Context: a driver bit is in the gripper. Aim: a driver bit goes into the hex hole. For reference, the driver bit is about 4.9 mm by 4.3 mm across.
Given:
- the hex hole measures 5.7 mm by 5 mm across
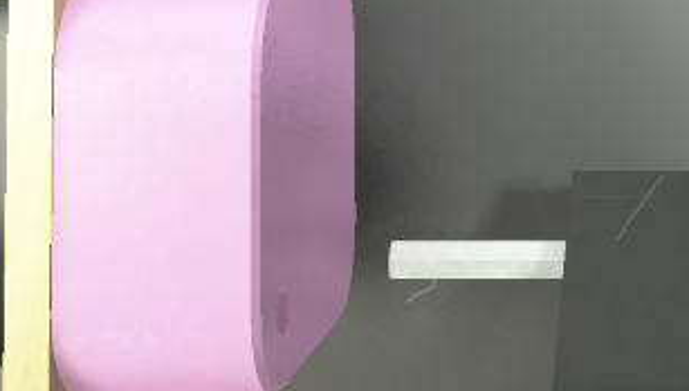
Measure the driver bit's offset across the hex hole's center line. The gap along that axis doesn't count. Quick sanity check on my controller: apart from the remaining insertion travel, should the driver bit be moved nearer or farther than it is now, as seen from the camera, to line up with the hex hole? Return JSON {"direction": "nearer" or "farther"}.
{"direction": "nearer"}

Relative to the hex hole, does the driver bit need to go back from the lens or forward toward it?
Forward toward the lens, 3 mm.

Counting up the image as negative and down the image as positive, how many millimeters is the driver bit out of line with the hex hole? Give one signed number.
-6 mm

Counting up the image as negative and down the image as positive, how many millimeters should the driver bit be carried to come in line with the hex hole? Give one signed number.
+6 mm

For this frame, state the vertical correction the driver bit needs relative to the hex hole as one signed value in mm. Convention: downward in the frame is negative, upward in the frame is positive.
-6 mm
